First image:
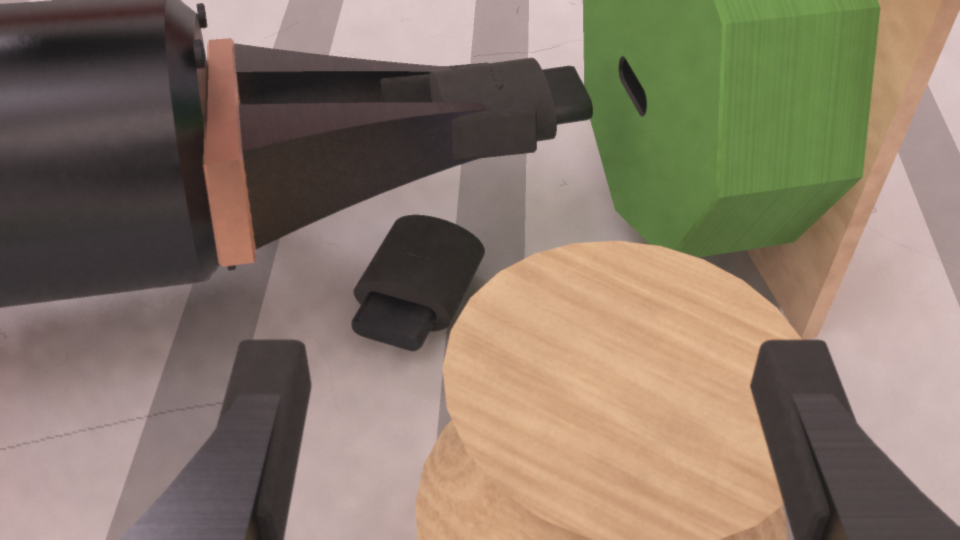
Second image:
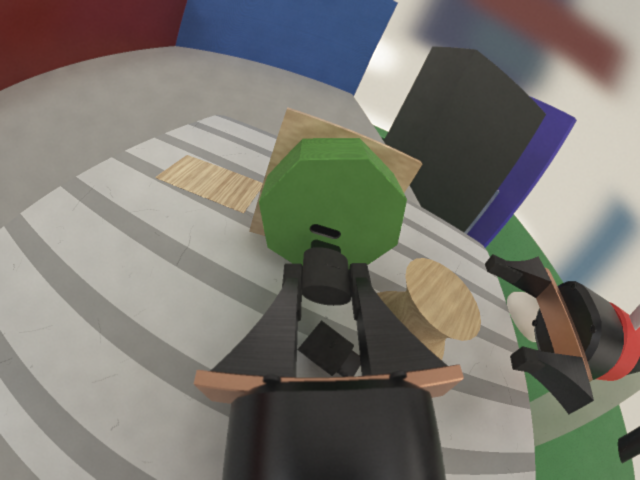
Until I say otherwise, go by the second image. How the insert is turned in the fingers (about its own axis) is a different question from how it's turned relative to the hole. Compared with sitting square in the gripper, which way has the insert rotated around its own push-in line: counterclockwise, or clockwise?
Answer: It has rotated clockwise, by 21 degrees.
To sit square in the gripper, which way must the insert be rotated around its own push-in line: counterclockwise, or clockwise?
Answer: It must be rotated counterclockwise, by 21 degrees.
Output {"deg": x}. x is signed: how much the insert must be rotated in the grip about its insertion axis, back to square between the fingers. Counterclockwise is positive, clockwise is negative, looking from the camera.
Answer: {"deg": 21}
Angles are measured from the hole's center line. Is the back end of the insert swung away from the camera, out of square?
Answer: Yes
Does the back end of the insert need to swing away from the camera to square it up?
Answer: No
